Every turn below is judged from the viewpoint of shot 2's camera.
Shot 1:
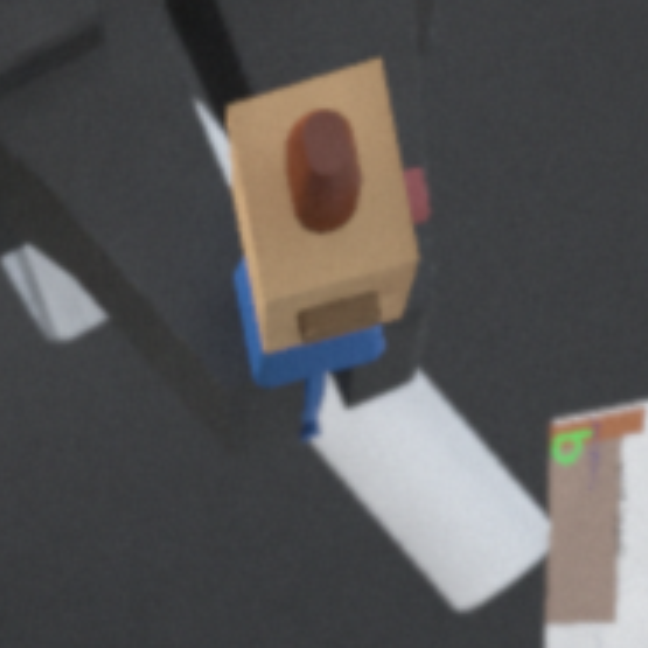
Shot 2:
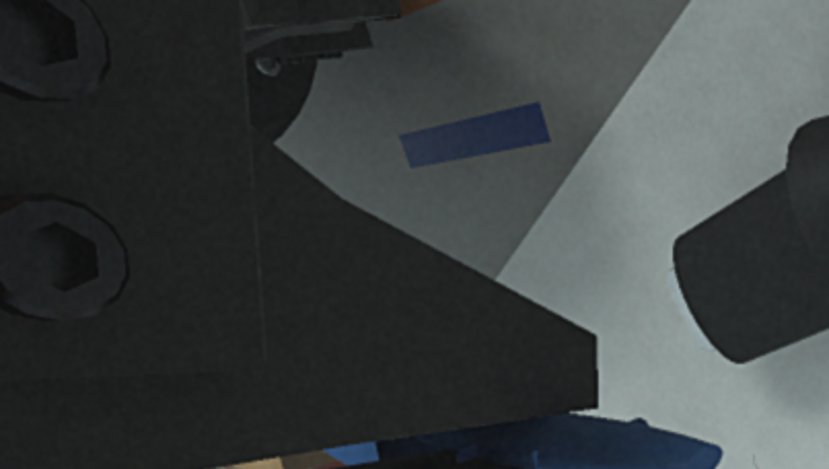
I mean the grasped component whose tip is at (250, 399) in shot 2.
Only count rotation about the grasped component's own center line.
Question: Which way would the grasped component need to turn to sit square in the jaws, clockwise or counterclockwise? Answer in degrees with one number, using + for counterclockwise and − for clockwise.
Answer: -10

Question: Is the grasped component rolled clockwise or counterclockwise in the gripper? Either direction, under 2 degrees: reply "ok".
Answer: Counterclockwise

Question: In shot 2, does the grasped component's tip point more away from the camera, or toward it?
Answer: Away
